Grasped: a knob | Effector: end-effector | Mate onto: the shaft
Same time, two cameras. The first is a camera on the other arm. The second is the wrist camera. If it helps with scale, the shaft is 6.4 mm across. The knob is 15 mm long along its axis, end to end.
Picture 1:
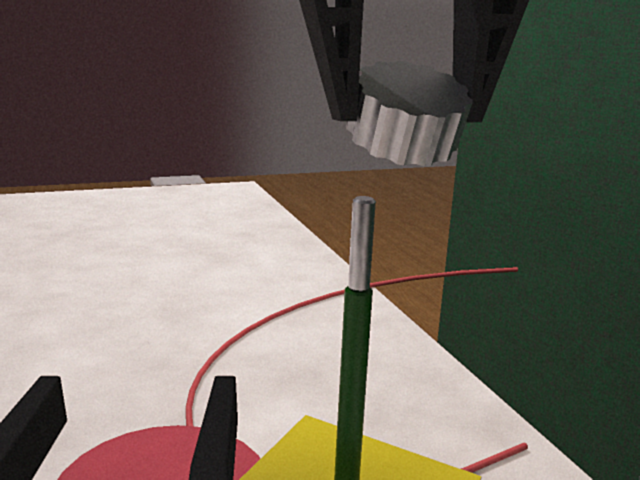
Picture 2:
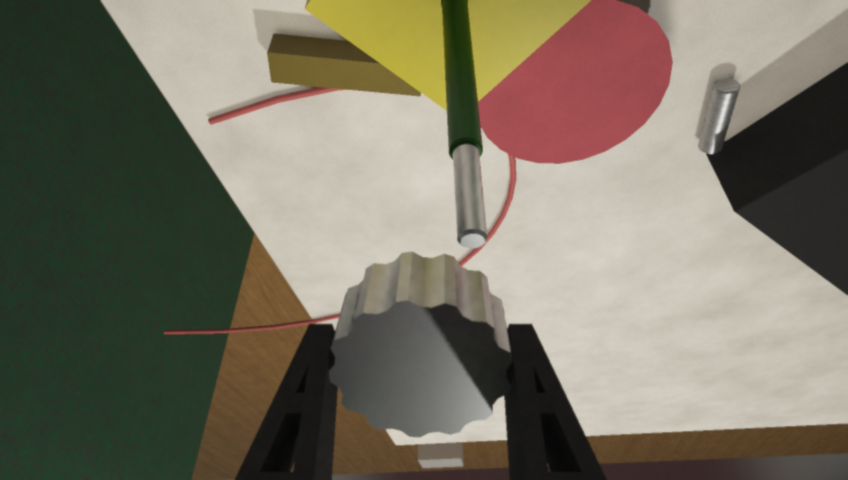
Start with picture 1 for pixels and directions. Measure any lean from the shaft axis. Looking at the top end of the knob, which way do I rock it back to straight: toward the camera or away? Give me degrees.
Away from the camera, 20°
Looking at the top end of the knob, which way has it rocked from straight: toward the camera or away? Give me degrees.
Toward the camera, 20°
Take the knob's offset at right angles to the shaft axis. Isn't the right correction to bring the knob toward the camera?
Yes
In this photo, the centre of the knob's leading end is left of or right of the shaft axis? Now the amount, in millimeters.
9.2 mm right
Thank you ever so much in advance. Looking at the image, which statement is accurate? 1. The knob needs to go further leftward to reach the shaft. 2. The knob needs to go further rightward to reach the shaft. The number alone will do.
1
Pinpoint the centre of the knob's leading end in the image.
x=402, y=134
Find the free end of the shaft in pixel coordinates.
x=364, y=198
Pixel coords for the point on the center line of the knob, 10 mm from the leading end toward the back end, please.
x=410, y=102
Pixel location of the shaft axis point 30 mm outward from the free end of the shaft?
x=371, y=89
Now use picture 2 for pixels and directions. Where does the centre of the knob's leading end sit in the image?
x=422, y=320
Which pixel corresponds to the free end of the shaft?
x=472, y=241
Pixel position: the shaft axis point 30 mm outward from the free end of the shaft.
x=482, y=376
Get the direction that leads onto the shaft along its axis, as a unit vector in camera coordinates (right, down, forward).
[0.00, -0.79, 0.61]
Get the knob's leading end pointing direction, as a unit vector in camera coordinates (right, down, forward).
[0.03, -0.51, 0.86]
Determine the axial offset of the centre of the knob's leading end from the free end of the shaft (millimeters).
17.4
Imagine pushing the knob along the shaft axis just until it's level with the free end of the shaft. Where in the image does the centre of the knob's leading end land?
x=422, y=248
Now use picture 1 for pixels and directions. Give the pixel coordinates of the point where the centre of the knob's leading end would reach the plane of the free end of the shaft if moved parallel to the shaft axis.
x=397, y=195
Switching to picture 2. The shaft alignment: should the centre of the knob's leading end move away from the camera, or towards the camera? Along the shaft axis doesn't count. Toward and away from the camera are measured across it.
towards
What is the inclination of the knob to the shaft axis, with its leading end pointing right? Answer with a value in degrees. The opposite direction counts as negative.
1
